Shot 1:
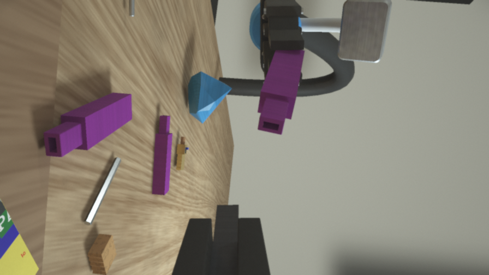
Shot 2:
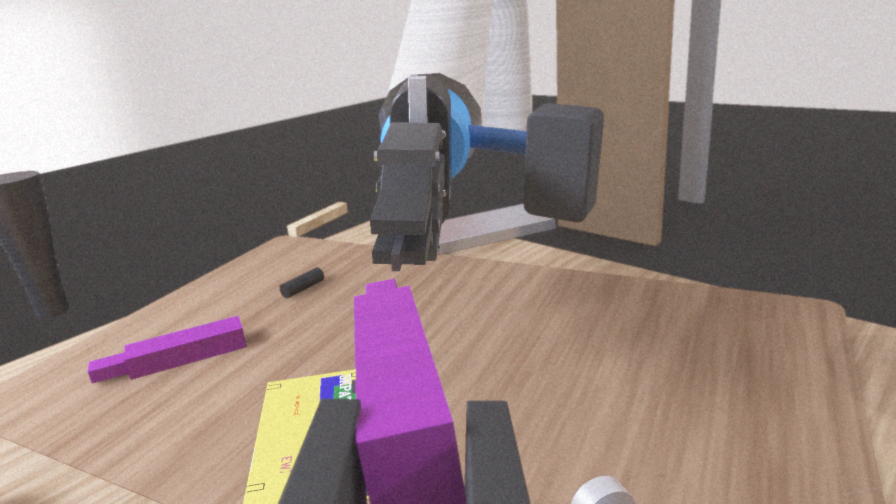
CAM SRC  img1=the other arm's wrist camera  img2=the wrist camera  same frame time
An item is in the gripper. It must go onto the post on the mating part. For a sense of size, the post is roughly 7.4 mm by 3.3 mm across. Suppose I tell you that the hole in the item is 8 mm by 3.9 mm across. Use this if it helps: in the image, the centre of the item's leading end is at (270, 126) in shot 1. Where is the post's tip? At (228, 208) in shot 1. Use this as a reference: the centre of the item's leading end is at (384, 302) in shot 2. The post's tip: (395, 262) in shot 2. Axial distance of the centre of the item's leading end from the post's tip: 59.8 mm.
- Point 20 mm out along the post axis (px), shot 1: (229, 177)
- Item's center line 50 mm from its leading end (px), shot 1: (282, 80)
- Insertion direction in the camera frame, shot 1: [0.00, 0.41, -0.91]
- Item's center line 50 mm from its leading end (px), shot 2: (397, 380)
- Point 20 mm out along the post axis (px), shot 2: (388, 289)
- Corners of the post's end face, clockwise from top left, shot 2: (390, 254), (399, 254), (400, 271), (391, 271)
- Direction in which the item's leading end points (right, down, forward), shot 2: [-0.15, -0.22, 0.96]
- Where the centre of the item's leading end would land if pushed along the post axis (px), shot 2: (407, 216)
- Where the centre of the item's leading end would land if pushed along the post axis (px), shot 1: (285, 195)
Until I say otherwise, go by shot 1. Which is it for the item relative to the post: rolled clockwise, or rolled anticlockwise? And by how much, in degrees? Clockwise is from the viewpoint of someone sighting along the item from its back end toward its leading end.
Anticlockwise, 8°
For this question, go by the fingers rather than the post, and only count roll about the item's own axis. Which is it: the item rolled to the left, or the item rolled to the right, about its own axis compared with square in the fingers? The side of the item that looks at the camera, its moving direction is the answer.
Right
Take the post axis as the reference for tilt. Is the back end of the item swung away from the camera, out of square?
No
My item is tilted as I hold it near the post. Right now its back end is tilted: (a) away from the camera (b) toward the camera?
b
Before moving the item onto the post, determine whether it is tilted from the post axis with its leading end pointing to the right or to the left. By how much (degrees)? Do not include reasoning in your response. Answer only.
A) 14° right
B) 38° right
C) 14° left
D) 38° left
C
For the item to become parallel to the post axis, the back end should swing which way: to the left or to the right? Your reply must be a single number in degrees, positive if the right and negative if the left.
-14
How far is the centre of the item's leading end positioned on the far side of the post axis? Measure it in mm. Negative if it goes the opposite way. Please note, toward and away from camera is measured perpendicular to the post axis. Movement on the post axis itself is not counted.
-4
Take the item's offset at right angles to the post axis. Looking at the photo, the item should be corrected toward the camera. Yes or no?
No
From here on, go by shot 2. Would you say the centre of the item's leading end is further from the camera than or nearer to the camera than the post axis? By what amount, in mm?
Nearer, 20 mm
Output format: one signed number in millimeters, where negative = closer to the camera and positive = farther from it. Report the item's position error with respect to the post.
-20
